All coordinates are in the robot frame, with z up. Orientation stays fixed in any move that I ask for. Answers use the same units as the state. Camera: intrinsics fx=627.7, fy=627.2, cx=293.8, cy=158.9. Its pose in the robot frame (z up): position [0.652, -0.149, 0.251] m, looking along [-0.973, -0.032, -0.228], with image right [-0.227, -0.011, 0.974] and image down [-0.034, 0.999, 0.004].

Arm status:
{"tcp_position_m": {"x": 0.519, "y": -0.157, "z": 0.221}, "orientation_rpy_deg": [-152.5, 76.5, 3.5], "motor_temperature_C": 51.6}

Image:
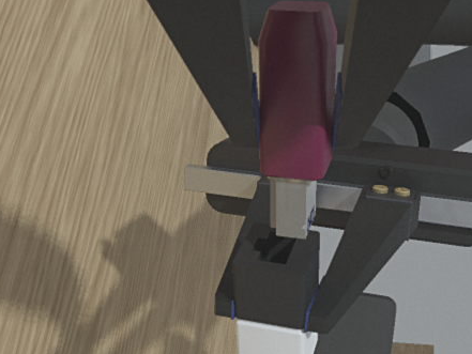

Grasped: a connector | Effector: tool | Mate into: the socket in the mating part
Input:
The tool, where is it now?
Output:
{"x": 0.519, "y": -0.157, "z": 0.221}
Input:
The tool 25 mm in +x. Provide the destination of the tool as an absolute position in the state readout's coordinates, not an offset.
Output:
{"x": 0.544, "y": -0.157, "z": 0.221}
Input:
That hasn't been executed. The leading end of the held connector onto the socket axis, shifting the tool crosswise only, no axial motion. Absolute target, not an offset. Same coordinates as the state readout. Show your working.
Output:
Now at {"x": 0.519, "y": -0.157, "z": 0.221}
Move by {"x": 0.000, "y": 0.000, "z": -0.004}
x: 0.519 + 0.000 = 0.519
y: -0.157 + 0.000 = -0.157
z: 0.221 - 0.004 = 0.217
=> {"x": 0.519, "y": -0.157, "z": 0.217}
